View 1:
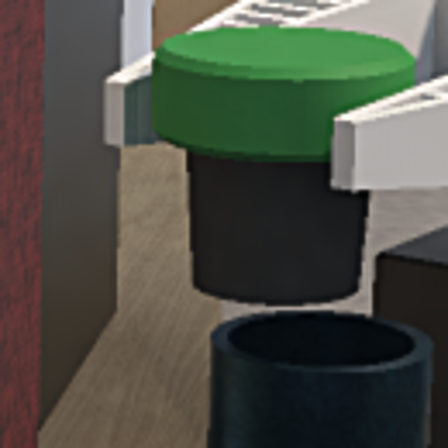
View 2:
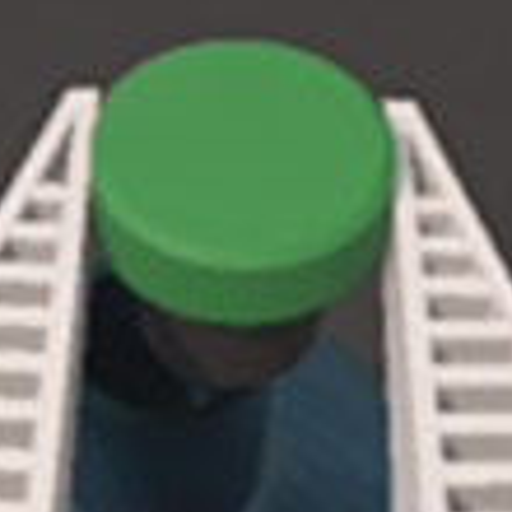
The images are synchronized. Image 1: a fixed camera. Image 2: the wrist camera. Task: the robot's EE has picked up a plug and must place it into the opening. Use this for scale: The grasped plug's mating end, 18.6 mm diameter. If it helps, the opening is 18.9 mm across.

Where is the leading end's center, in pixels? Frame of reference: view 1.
[275, 284]
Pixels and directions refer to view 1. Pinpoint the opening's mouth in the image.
[321, 340]
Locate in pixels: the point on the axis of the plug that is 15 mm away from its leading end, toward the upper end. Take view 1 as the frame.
[280, 140]
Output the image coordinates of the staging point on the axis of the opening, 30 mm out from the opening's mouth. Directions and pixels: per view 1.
[333, 46]
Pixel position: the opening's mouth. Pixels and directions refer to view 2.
[162, 331]
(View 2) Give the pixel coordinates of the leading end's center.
[230, 313]
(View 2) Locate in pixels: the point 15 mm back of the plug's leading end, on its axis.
[237, 213]
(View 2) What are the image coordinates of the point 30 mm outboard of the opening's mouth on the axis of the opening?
[163, 122]
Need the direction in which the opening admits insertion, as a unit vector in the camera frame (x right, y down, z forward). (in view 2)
[-0.01, 0.80, 0.60]
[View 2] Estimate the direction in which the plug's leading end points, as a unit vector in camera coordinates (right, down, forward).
[-0.02, 0.79, 0.61]
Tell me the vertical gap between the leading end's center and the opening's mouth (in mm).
4 mm
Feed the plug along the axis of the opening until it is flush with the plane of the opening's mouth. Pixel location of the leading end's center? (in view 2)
[229, 340]
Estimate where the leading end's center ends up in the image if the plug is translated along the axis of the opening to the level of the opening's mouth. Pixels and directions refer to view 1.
[273, 325]
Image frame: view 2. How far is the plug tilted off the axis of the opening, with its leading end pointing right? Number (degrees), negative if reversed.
0
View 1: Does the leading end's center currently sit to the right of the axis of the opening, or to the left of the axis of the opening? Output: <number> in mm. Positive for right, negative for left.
-5
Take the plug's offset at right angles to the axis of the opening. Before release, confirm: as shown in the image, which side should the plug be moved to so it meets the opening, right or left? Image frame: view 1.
Right
